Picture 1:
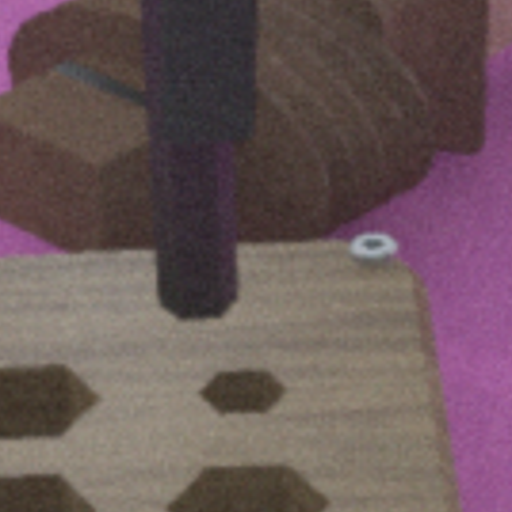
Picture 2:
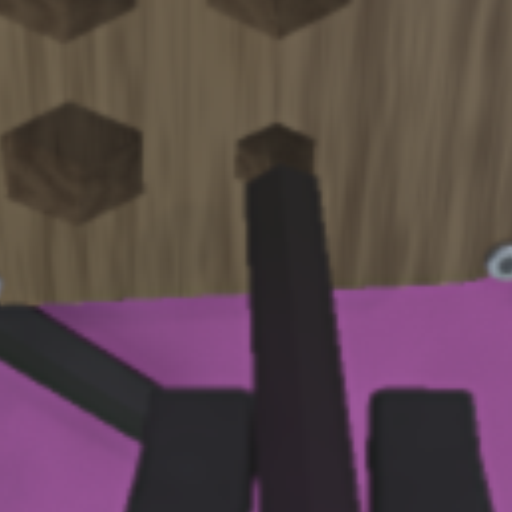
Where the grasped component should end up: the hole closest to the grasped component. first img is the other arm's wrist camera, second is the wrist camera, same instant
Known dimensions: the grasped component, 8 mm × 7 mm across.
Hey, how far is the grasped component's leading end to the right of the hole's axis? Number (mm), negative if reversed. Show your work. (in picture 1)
Tip at (198, 301), hole at (243, 391)
Gap along the axis ≈ 11.0 mm
Pushed straight in, it lands at (203, 394)
Its miss has a component of 40.0 px left
Scale that way ≈ 9.89 px/mm
Offset = 40.0 / 9.89 = 4.0 mm
Answer: -4.0
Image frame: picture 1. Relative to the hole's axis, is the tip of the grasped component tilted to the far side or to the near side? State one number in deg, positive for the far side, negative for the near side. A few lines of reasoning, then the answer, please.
If it were straight, the grasped component would be seen about 59° from end-on
It's seen about 58° from end-on
Its tail end leans 59 - 58 = 1° to the near side, so its tip points to the far side
Answer: 1
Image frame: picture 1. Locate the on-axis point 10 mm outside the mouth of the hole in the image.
(239, 307)
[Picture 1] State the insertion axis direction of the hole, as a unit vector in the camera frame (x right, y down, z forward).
[0.08, 0.79, 0.60]
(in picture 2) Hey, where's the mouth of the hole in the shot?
(274, 158)
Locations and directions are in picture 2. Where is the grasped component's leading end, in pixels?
(282, 197)
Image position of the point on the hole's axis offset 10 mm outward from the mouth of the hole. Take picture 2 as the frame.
(282, 223)
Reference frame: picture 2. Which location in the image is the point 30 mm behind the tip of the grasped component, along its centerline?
(305, 465)
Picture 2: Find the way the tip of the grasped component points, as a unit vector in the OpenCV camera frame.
[-0.11, -0.51, 0.85]
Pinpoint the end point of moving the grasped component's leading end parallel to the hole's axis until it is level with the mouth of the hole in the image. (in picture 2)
(274, 126)
